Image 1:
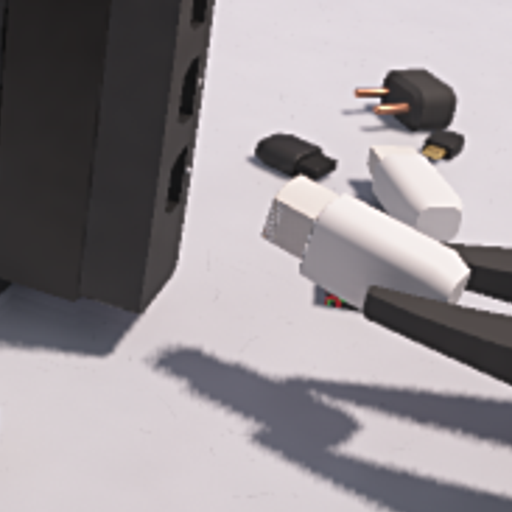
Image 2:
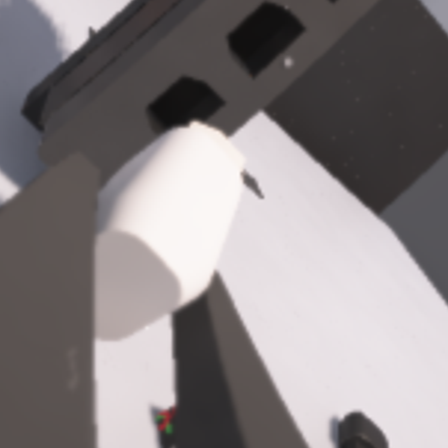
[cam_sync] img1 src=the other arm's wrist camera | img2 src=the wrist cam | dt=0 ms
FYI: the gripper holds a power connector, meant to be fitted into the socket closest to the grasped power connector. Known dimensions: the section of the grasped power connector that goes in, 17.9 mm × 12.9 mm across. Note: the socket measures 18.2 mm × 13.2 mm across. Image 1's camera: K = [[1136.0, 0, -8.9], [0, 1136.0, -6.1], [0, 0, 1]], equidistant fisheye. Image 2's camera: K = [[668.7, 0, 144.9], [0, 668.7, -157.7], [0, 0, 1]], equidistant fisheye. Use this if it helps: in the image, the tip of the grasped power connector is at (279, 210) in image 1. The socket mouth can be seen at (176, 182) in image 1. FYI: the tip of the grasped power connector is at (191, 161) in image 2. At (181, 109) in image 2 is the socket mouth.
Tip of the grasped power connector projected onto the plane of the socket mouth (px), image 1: (175, 183)
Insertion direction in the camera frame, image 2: [-0.02, 0.02, 1.00]
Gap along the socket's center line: 29.7 mm
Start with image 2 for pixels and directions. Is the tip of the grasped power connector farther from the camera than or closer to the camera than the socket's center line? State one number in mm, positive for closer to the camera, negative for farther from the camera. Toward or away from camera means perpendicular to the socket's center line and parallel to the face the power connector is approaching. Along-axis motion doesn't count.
0.0
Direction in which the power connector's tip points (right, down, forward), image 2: [0.26, 0.13, 0.96]
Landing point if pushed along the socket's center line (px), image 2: (181, 109)
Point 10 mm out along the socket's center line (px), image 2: (184, 124)
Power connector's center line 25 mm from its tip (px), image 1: (357, 253)
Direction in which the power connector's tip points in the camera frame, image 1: [-0.70, -0.37, 0.61]
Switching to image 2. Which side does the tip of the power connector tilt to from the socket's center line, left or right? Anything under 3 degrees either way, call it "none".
Right
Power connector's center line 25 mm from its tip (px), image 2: (163, 208)
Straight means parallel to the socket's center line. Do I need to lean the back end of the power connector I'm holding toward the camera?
No.
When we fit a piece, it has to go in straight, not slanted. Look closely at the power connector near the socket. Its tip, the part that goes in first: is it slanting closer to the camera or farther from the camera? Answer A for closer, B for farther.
B
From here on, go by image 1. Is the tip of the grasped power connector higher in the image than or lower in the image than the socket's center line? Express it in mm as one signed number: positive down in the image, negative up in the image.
0.1
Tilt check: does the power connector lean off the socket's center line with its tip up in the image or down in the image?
Up
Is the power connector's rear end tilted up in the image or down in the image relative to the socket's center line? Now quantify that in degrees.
13.5 degrees down
